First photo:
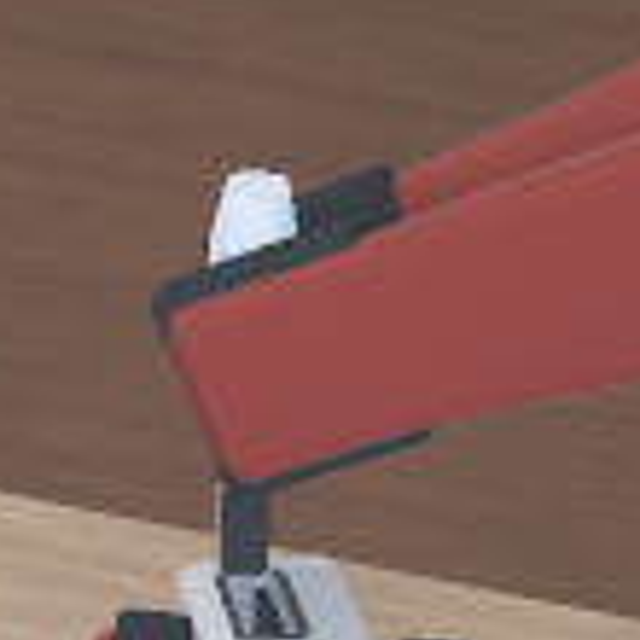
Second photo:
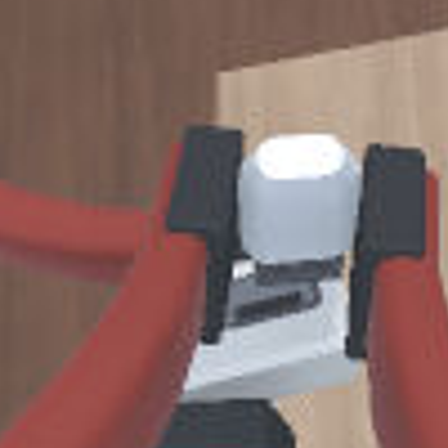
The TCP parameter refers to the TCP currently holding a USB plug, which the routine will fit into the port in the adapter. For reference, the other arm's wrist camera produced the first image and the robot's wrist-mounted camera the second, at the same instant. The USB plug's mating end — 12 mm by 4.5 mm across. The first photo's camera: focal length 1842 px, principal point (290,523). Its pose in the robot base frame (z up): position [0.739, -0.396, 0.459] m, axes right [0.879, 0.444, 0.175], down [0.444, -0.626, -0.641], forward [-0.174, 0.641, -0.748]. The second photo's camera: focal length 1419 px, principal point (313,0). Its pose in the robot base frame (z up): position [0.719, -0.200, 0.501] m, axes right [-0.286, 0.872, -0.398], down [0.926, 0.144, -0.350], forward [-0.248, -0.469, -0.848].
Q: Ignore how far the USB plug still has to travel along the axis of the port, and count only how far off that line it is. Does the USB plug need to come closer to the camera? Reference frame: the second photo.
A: Yes.

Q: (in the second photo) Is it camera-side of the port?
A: No.

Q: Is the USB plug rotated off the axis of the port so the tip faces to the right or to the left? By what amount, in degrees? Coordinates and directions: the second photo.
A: Left, 1 degree

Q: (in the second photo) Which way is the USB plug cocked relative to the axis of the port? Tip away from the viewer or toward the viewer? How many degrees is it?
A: Away, 1 degree

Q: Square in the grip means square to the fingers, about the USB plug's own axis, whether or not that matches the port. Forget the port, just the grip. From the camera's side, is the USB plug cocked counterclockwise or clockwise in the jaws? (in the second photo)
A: counterclockwise

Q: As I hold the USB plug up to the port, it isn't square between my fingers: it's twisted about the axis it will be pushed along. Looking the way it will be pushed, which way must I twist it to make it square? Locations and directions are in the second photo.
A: Clockwise

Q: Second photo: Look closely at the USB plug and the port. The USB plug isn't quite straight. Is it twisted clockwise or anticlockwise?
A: clockwise

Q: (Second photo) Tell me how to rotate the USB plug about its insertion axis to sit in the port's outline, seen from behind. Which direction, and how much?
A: Counterclockwise, 9 degrees
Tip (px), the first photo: (242,544)
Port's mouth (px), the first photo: (261,604)
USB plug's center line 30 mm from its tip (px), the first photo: (256,236)
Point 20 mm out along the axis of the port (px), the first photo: (268,404)
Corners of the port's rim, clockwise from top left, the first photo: (224,576), (274,573), (300,633), (247,637)
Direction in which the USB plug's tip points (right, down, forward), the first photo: [-0.05, 0.91, 0.40]
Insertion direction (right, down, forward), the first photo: [-0.04, 0.91, 0.42]
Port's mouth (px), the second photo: (266,295)
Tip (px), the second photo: (297,268)
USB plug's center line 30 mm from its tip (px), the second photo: (299,173)
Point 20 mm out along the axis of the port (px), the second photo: (262,236)
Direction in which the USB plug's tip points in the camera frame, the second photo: [-0.02, 0.53, 0.85]
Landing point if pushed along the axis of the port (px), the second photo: (297,279)
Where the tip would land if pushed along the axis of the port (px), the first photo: (241,582)
